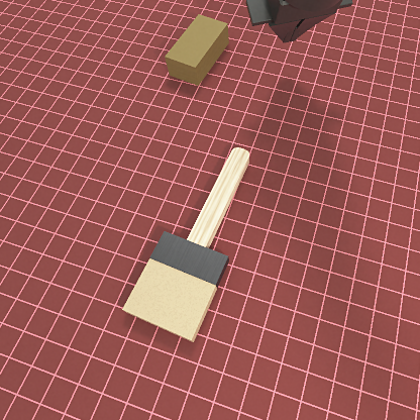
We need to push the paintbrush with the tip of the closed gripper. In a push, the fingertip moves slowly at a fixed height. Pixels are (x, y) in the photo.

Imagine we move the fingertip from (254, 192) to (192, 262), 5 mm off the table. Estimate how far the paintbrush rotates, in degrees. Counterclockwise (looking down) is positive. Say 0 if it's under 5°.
0
